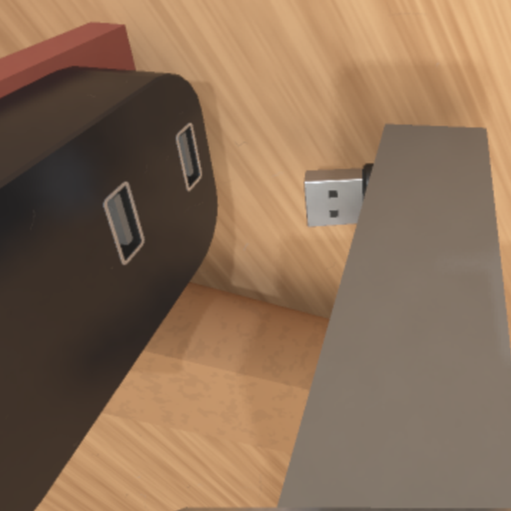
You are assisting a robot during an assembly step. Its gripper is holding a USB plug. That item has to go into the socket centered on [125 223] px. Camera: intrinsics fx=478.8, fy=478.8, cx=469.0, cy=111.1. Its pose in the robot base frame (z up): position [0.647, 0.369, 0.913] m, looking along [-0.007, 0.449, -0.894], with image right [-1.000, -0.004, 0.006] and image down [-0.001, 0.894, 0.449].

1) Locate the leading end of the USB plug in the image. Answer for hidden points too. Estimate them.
[306, 199]

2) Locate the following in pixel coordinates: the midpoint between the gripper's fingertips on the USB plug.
[434, 184]

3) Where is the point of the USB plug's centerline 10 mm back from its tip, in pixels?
[354, 196]

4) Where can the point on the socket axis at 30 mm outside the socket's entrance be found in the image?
[309, 234]

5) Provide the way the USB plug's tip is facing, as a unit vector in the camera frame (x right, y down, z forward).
[-0.97, 0.02, -0.23]

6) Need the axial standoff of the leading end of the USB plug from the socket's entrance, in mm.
22.7 mm

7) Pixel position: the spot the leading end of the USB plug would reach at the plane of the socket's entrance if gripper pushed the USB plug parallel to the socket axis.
[198, 192]

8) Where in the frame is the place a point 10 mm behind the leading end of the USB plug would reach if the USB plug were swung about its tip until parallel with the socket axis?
[353, 202]

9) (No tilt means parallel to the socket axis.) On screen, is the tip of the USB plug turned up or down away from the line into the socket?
down

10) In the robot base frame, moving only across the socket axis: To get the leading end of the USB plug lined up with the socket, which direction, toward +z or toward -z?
+z

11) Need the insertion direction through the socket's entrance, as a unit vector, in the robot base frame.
[1.00, -0.08, 0.00]

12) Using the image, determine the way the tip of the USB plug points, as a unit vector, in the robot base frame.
[0.97, -0.08, 0.21]

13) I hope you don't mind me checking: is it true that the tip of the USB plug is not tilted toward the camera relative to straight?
No

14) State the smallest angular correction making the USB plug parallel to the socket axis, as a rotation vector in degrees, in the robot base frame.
[1, 12, 0]

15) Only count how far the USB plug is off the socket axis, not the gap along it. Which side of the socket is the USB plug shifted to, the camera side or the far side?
The far side, 22.0 mm.

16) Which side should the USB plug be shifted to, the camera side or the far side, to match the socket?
The camera side, 22.0 mm.
